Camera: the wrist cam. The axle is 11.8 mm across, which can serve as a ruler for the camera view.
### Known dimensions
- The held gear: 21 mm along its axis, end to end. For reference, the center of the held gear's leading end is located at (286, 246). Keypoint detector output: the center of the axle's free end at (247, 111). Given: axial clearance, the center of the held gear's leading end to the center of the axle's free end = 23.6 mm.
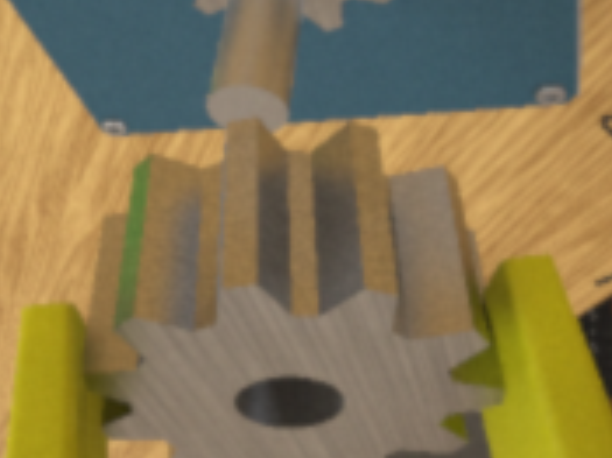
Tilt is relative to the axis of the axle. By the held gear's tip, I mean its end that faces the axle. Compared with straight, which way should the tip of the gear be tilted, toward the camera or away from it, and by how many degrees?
Toward the camera, 10°
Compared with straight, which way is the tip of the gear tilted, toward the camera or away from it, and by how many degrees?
Away from the camera, 10°
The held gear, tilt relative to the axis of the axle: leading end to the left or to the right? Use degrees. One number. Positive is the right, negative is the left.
-6
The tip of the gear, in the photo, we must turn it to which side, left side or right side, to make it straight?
right
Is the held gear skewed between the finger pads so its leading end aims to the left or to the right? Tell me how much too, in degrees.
right, 6 degrees
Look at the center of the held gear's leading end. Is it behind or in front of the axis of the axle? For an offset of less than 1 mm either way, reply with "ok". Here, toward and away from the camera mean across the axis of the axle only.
in front
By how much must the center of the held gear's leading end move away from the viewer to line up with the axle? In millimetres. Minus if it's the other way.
5
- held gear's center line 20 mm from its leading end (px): (289, 393)
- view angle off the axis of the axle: 54 degrees
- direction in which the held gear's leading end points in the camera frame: [0.02, -0.76, 0.65]
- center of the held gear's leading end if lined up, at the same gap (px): (222, 256)
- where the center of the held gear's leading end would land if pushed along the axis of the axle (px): (305, 96)
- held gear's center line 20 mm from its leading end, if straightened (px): (265, 403)
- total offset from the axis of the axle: 9 mm
